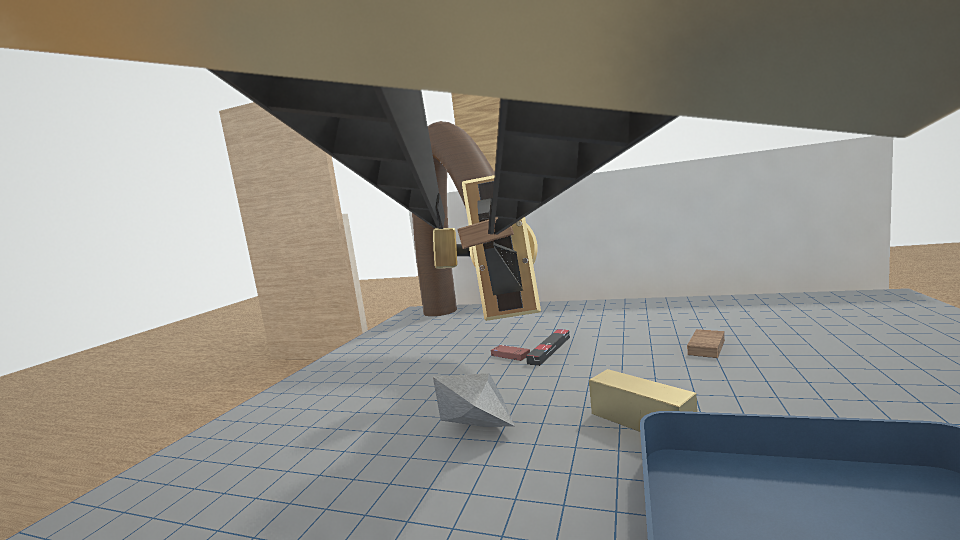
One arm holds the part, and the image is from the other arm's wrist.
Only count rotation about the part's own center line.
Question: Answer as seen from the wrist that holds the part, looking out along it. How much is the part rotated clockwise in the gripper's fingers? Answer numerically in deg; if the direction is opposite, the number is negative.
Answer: 6
